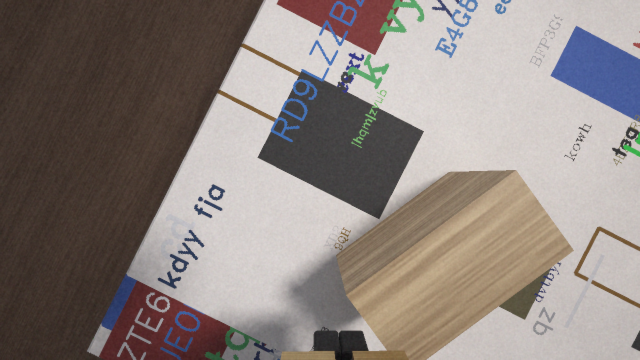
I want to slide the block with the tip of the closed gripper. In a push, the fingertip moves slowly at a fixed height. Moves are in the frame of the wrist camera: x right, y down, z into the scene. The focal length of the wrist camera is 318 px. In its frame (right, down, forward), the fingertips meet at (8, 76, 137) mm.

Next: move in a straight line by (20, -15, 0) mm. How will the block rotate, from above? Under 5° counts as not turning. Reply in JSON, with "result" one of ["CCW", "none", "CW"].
{"result": "none"}

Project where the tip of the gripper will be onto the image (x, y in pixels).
(384, 323)

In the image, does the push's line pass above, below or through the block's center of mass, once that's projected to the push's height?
Through it
